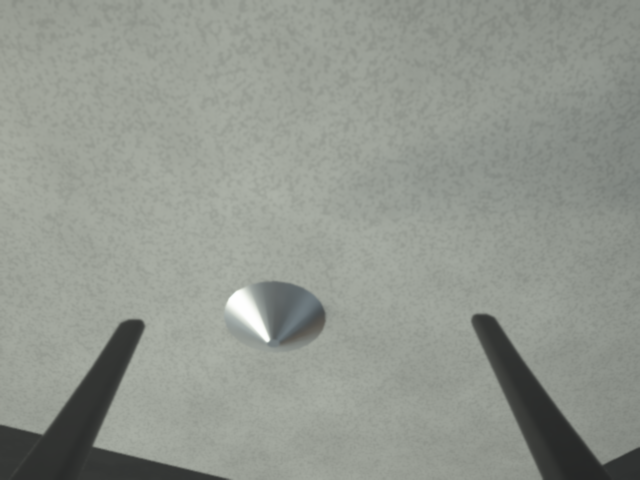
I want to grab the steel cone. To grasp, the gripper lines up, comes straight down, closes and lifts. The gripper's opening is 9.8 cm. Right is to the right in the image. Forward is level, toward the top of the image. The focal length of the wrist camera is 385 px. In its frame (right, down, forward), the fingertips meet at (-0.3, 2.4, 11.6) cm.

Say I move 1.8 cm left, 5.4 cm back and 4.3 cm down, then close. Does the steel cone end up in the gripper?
No.
